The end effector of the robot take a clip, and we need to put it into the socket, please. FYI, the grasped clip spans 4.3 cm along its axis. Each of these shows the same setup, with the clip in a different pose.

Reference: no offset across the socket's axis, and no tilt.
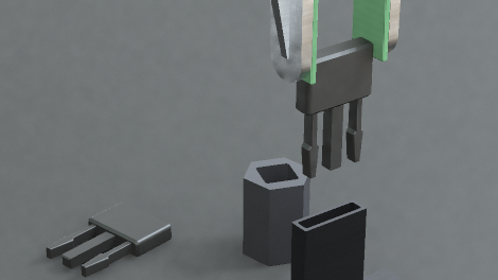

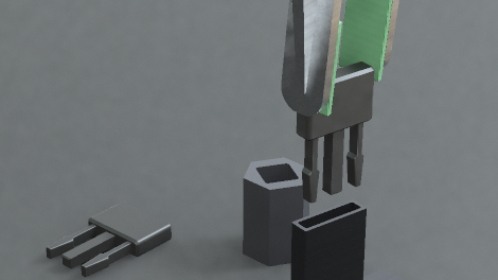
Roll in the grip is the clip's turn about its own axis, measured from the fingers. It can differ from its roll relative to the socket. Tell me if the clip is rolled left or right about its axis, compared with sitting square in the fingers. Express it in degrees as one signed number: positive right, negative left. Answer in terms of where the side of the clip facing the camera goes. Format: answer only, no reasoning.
-17

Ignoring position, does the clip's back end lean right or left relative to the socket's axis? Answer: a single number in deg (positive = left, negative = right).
0

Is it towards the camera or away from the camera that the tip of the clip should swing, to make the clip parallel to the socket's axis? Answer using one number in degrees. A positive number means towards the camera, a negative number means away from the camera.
0

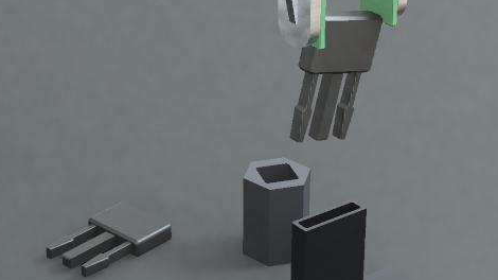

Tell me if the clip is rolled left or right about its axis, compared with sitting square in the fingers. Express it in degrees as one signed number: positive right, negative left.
0

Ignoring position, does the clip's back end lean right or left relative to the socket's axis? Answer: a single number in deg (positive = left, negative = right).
-11

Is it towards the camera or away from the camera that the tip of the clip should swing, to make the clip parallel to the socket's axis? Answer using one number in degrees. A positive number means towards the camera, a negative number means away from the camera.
-9

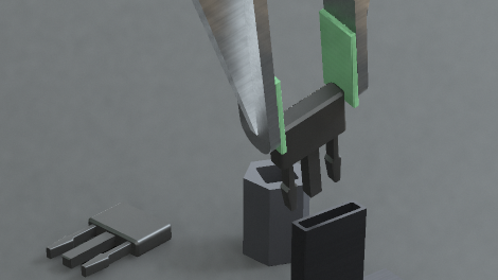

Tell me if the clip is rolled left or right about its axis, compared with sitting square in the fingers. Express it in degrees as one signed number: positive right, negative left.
0

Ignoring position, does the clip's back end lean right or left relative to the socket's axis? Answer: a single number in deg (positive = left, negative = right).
4

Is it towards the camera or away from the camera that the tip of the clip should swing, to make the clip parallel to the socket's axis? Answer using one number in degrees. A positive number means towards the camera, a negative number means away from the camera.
22

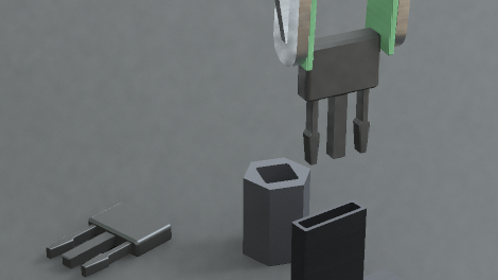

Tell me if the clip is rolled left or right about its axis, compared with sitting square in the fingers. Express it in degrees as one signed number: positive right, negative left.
1

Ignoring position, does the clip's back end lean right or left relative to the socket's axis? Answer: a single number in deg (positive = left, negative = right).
0

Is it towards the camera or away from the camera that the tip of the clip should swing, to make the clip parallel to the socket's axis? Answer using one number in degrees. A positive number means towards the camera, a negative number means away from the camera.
0

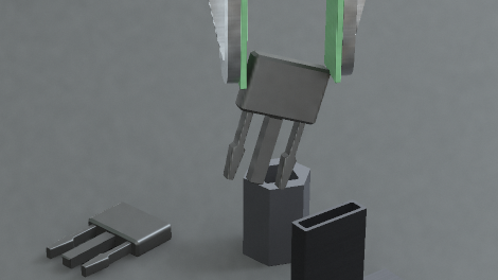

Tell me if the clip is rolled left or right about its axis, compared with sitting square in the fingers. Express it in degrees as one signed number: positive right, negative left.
9

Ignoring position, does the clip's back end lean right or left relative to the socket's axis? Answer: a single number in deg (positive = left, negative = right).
-16

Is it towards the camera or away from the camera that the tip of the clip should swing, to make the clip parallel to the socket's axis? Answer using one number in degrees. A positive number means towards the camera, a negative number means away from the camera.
-13

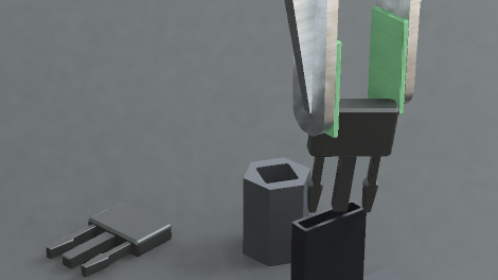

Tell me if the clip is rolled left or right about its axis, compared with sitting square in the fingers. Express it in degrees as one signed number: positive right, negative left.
-29

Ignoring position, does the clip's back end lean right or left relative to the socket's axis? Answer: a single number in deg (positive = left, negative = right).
-6

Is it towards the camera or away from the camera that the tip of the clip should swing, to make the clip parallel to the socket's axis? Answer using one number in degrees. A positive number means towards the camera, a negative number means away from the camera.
8

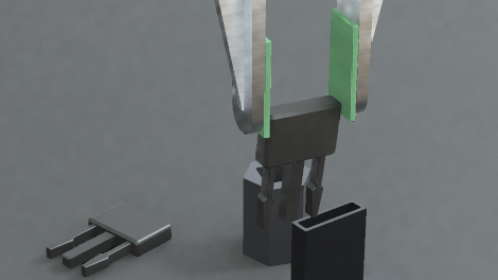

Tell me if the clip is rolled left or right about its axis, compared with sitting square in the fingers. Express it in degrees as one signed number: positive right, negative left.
7

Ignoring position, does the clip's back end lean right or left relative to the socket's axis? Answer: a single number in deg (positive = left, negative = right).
-5

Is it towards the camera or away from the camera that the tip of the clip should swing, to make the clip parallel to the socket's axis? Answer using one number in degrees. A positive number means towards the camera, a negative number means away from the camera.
2
